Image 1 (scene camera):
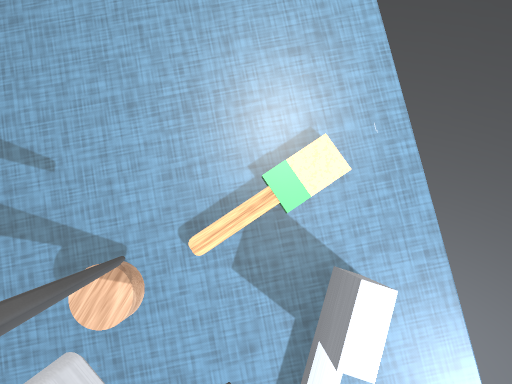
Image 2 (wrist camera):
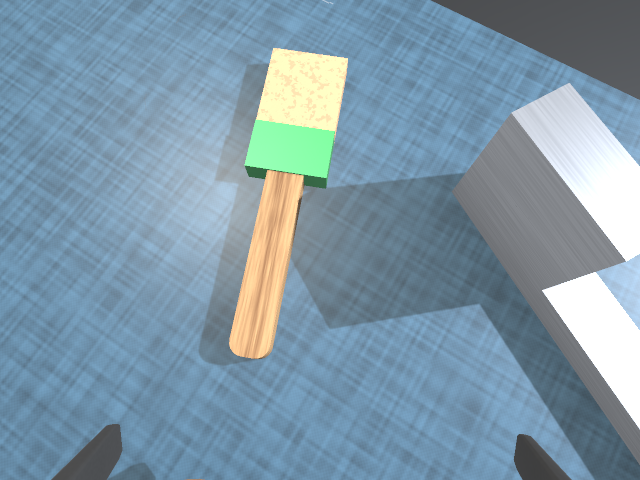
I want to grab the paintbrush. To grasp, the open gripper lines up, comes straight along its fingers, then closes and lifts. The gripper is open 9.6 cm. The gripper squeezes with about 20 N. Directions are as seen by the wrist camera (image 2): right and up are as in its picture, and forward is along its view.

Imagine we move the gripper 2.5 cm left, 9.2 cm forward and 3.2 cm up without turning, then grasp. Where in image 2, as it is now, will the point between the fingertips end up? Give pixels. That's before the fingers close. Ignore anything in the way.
[265, 277]

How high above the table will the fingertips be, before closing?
1.0 cm

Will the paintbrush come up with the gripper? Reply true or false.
true

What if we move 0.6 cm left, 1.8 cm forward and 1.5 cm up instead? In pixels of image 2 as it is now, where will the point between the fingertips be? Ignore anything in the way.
[298, 362]

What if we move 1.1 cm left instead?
[273, 443]

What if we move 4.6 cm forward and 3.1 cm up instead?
[318, 292]

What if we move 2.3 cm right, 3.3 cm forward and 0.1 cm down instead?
[390, 396]

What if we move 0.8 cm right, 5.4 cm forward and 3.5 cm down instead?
[338, 469]

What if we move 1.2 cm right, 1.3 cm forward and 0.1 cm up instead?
[363, 416]

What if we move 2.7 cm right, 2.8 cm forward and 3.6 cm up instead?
[407, 282]

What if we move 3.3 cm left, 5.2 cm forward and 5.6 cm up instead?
[227, 222]
